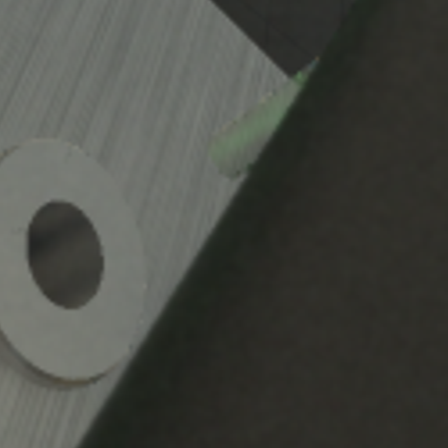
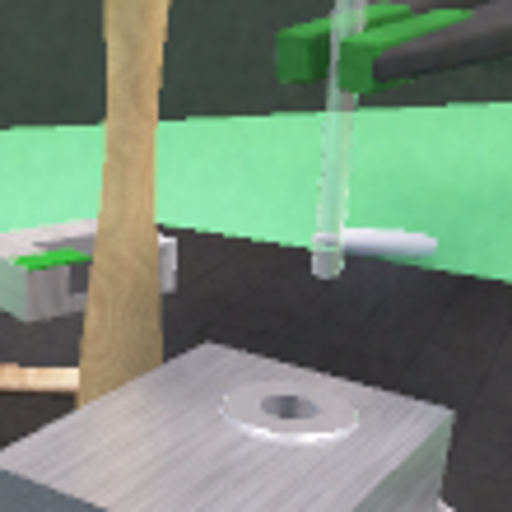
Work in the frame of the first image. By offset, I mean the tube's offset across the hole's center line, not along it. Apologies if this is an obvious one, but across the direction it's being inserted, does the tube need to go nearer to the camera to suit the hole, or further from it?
further

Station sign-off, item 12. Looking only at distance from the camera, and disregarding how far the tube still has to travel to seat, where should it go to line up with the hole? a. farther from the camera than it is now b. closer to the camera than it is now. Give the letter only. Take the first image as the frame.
a

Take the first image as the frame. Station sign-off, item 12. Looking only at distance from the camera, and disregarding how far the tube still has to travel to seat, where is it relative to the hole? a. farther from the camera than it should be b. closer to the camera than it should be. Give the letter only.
b
